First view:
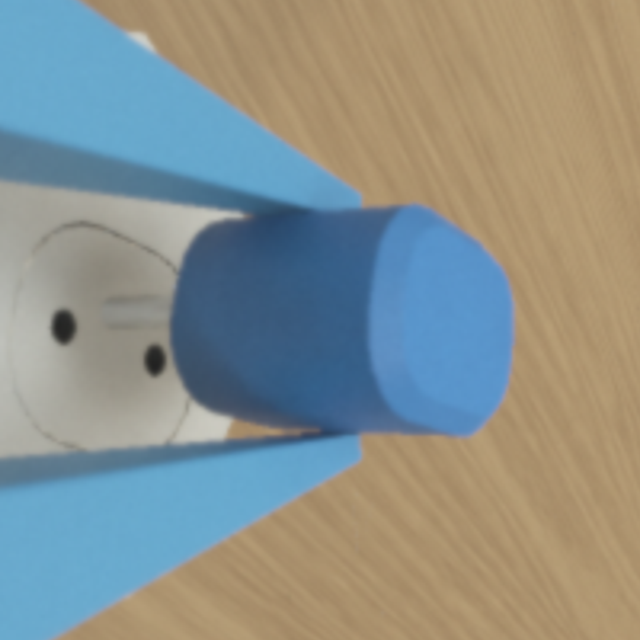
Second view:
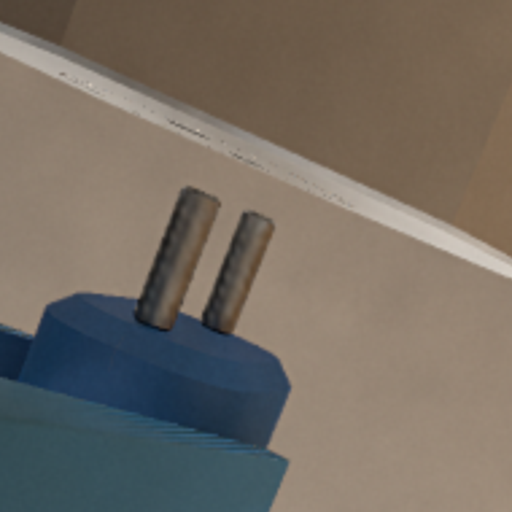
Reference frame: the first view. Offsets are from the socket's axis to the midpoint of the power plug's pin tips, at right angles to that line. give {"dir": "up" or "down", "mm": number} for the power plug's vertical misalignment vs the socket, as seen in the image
{"dir": "up", "mm": 2.0}
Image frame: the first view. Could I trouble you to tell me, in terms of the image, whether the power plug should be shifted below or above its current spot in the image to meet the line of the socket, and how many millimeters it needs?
Below, 2.0 mm
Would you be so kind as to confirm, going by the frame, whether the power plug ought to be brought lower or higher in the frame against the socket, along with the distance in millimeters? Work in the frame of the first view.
Lower, 2.0 mm
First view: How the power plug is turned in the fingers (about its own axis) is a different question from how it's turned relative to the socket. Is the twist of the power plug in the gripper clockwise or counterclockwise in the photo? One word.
clockwise
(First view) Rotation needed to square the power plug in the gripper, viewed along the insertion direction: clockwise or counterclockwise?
Counterclockwise
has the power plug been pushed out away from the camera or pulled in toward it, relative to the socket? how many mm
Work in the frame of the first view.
pushed out away from the camera, 3.9 mm
